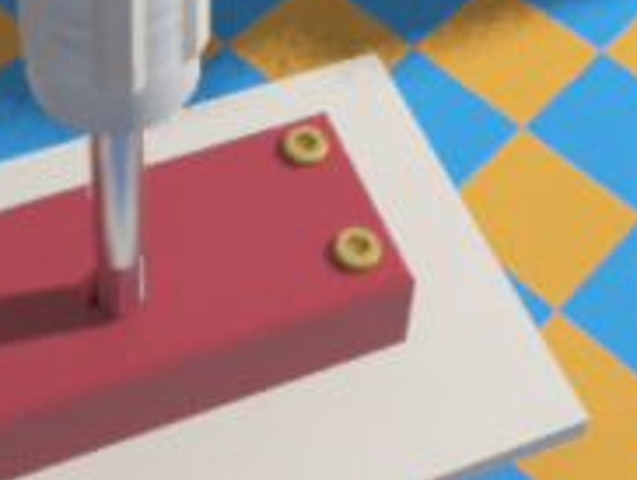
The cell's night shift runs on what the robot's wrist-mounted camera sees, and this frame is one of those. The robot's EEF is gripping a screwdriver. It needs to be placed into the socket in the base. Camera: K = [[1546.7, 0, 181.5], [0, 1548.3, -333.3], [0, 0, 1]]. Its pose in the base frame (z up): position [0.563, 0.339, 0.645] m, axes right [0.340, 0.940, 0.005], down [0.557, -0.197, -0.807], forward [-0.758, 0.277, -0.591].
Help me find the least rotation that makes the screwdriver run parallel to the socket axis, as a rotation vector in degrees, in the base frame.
[0, 0, 0]
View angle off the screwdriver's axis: 32 deg
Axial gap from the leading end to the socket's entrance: 1 mm
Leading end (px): [120, 293]

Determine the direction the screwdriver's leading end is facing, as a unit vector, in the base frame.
[0.00, 0.00, -1.00]

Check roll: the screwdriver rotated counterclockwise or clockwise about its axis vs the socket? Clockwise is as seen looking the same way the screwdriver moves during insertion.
Clockwise

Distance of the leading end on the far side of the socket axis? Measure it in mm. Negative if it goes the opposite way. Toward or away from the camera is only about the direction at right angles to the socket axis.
-2

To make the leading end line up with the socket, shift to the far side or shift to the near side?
Far side
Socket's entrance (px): [107, 286]
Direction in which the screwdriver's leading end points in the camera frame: [-0.01, 0.81, 0.59]

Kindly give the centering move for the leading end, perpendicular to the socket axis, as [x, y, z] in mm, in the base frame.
[-2.2, -0.9, 0.0]
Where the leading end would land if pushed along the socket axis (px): [120, 299]

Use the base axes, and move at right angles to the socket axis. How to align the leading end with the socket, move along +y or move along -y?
-y
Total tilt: 0 deg
